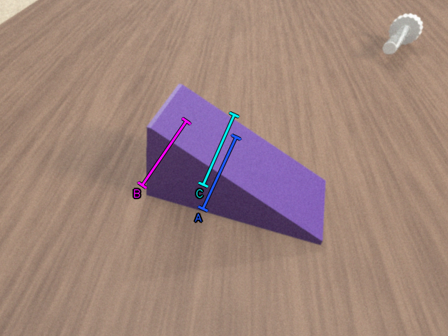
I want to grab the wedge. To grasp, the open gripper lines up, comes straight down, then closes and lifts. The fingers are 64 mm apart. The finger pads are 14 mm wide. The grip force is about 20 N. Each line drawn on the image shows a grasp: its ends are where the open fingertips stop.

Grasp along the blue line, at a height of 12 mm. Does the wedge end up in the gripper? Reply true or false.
true
